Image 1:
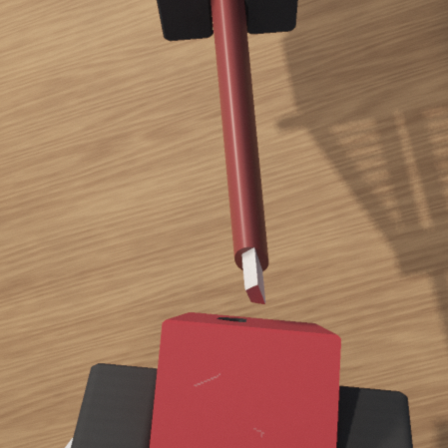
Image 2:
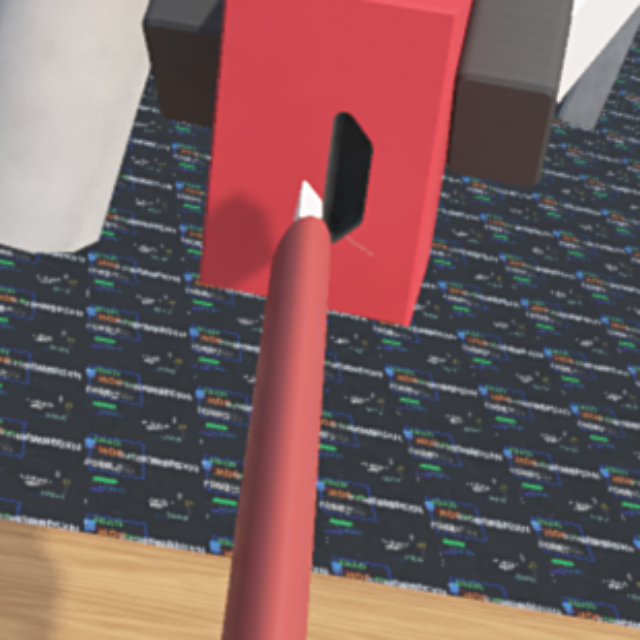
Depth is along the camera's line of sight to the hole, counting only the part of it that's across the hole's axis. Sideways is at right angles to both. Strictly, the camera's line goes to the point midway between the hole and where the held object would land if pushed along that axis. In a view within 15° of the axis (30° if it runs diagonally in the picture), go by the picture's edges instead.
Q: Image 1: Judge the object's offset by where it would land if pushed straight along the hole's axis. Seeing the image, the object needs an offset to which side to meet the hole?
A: The left

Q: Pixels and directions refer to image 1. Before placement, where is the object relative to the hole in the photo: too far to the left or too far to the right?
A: It's too far to the right.

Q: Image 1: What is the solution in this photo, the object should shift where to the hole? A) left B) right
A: A

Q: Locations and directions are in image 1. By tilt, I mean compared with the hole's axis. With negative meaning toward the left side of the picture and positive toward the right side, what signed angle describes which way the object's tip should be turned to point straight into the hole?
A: -9°

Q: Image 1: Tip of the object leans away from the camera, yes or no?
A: No

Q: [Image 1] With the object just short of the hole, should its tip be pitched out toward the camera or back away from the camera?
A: Back away from the camera

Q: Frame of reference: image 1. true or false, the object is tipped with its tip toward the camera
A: true

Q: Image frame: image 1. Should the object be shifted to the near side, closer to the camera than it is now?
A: Yes

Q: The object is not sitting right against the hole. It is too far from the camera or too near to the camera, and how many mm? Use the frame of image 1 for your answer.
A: Too far from the camera, by 4 mm.
